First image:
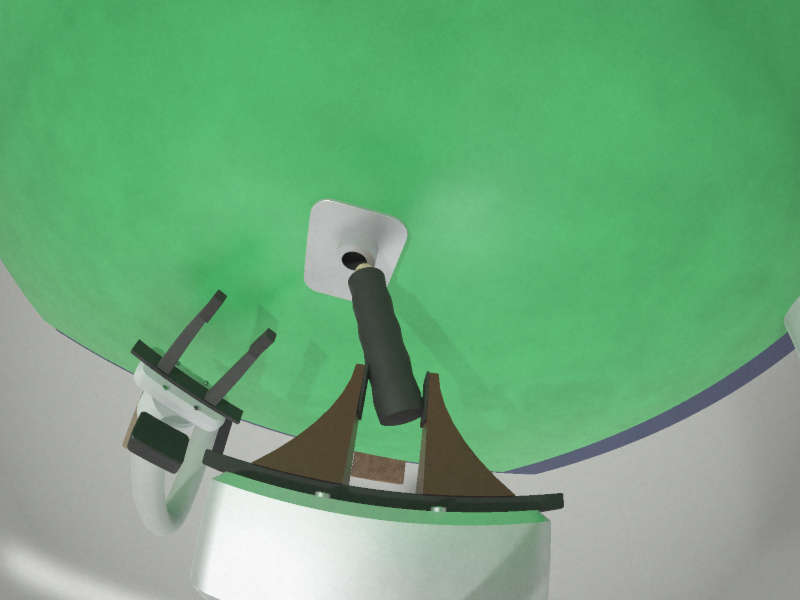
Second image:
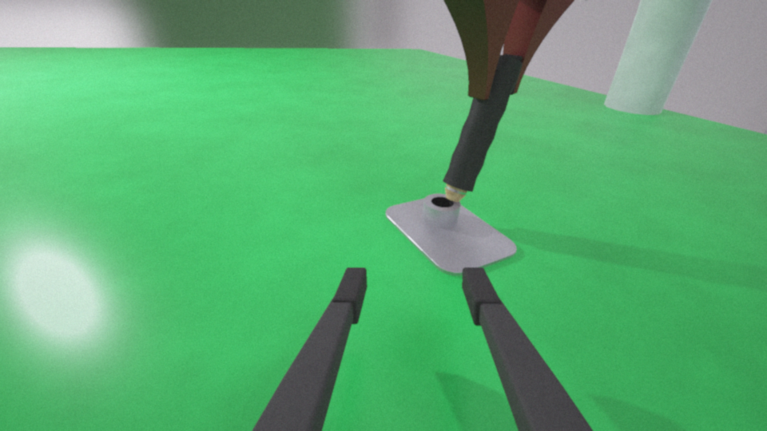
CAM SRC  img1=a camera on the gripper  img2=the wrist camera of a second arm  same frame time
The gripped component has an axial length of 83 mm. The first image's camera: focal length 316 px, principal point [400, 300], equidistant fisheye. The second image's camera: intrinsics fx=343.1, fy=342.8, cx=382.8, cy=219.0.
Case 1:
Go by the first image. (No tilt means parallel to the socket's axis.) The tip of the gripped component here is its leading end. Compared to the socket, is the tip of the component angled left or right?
Left.

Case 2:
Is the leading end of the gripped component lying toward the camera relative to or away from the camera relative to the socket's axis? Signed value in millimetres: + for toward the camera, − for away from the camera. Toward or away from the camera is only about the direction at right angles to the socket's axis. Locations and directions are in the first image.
-2
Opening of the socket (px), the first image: [354, 261]
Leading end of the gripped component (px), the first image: [363, 268]
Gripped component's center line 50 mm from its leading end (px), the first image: [383, 348]
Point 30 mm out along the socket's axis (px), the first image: [341, 305]
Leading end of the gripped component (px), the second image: [452, 199]
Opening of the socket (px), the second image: [442, 202]
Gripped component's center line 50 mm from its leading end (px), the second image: [483, 119]
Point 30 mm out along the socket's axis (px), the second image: [449, 156]
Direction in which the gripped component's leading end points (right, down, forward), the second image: [-0.30, 0.91, 0.29]
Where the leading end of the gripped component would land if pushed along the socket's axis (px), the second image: [452, 201]
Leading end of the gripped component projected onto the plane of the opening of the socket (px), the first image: [364, 266]
